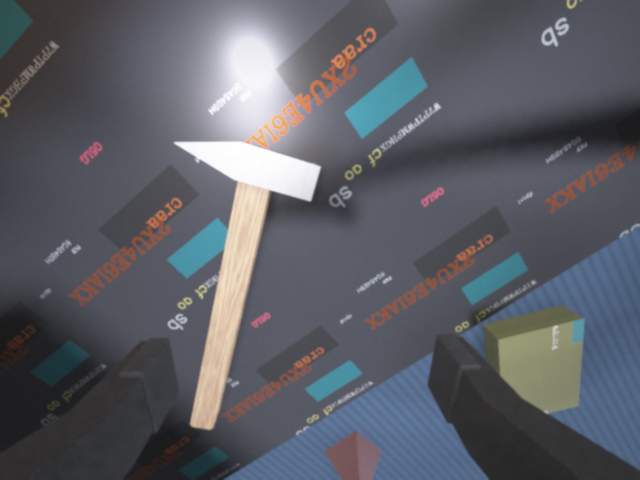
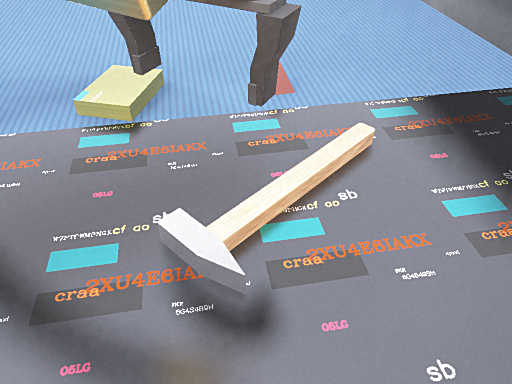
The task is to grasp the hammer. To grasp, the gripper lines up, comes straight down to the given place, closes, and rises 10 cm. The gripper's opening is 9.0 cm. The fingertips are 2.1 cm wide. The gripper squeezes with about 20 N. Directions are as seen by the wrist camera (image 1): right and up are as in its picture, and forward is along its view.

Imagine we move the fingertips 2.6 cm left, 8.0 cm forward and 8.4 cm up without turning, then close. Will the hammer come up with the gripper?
Yes.

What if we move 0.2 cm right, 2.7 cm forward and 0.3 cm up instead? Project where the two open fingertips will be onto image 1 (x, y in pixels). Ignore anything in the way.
(212, 328) and (409, 326)

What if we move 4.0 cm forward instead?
(220, 326) and (397, 324)

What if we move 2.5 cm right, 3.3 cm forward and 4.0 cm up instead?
(267, 246) and (452, 247)

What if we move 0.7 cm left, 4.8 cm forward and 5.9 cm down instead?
(213, 432) and (381, 427)
